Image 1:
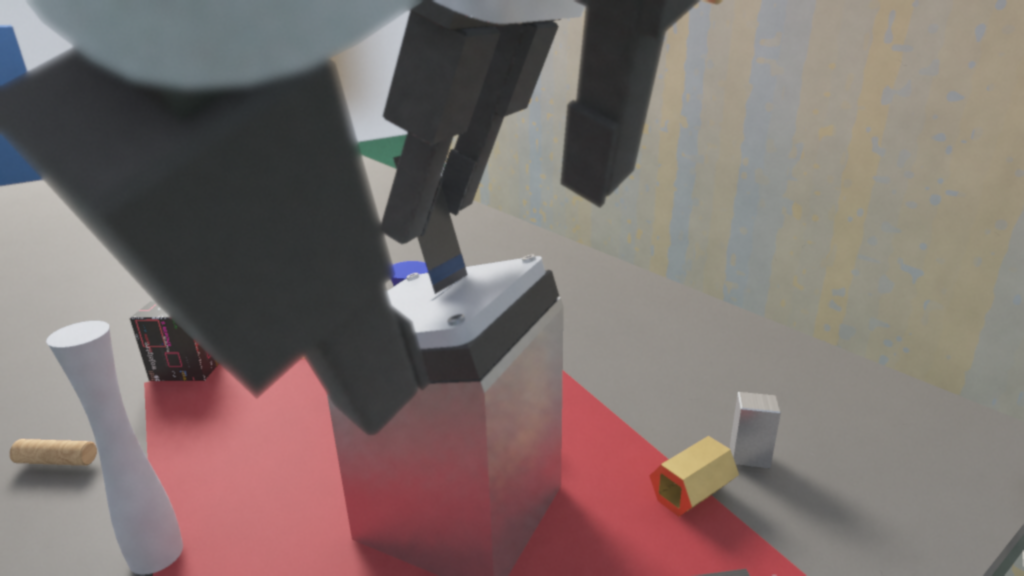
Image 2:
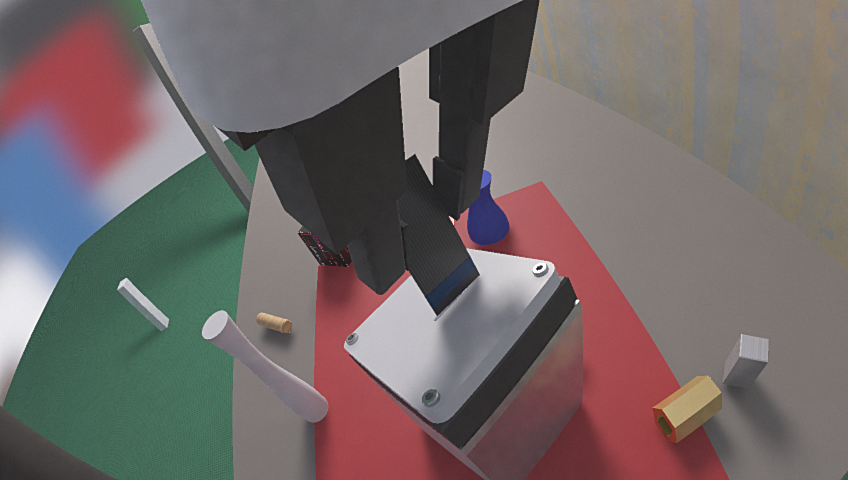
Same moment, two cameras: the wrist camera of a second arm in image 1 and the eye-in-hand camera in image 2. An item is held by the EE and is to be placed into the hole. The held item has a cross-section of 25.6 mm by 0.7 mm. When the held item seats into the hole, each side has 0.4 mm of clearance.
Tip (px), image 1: [452, 284]
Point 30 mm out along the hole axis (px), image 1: [425, 221]
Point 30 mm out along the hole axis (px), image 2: [417, 240]
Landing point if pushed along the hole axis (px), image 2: [460, 296]
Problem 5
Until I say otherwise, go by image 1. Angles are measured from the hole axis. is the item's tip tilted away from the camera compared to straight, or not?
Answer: no
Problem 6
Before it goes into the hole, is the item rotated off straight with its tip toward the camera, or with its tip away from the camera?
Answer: It's rotated with its tip toward the camera.
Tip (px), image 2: [459, 294]
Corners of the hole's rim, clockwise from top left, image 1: [430, 300], [462, 276], [465, 276], [433, 300]
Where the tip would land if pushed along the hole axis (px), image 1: [452, 286]
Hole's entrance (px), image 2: [456, 297]
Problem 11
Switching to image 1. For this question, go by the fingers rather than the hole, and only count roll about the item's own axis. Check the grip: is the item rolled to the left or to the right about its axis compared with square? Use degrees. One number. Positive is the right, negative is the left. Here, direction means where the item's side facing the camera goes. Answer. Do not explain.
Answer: -3
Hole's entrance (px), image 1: [448, 288]
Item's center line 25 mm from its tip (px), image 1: [434, 227]
